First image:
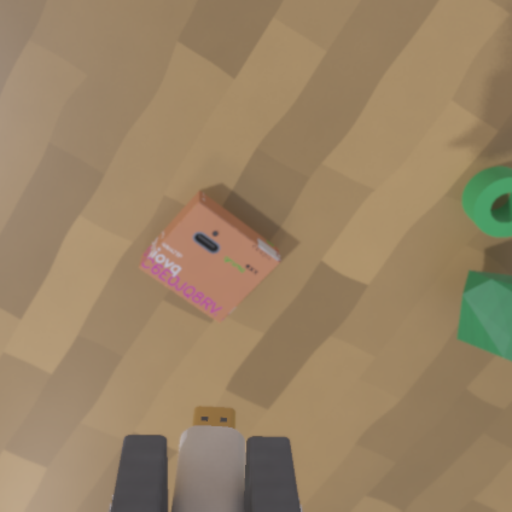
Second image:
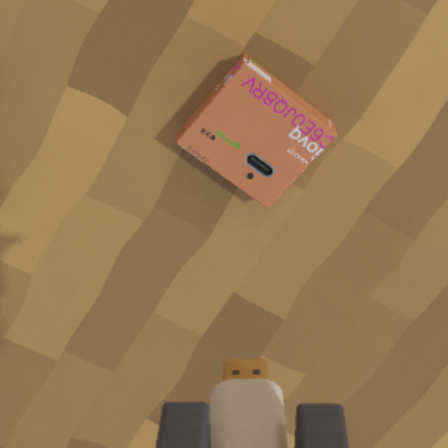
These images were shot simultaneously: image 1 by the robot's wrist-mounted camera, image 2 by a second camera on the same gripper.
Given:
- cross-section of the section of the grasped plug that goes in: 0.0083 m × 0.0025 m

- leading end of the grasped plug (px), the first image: [214, 410]
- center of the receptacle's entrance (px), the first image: [206, 242]
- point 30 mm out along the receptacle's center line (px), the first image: [205, 298]
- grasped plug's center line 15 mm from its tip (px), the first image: [210, 479]
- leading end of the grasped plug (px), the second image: [245, 363]
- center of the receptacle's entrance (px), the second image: [259, 165]
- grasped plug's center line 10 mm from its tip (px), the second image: [247, 409]
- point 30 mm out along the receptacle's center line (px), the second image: [259, 221]
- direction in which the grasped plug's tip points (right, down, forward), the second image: [-0.05, -0.34, 0.94]
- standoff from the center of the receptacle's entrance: 71.7 mm
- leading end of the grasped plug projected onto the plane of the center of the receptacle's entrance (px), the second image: [251, 175]
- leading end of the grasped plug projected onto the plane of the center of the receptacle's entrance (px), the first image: [214, 233]

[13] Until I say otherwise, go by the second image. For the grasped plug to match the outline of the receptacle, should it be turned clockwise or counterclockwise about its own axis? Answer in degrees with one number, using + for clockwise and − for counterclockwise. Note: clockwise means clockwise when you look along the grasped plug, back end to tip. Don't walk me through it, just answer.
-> 38.6

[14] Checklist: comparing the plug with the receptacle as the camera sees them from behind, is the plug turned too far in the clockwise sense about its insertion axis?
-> No

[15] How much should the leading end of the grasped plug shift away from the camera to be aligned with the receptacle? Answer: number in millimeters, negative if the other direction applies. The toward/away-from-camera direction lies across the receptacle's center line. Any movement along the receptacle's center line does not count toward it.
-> -3.4

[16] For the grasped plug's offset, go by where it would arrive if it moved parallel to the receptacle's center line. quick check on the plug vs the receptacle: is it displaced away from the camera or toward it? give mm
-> away from the camera, 3.4 mm

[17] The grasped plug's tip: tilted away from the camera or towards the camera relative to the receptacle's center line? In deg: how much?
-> away, 0.3°

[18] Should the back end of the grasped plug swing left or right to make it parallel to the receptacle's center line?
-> left

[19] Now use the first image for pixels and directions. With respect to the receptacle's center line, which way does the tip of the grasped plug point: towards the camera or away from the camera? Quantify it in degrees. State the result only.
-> towards, 0.3°

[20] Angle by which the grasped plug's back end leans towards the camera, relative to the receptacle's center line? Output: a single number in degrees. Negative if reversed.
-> -0.3

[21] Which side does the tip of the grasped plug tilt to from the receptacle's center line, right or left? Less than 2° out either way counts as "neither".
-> right

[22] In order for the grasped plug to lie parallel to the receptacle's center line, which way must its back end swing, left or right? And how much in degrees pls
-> right, 3.0°

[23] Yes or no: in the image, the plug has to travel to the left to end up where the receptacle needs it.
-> Yes

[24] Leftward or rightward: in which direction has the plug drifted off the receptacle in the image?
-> Rightward
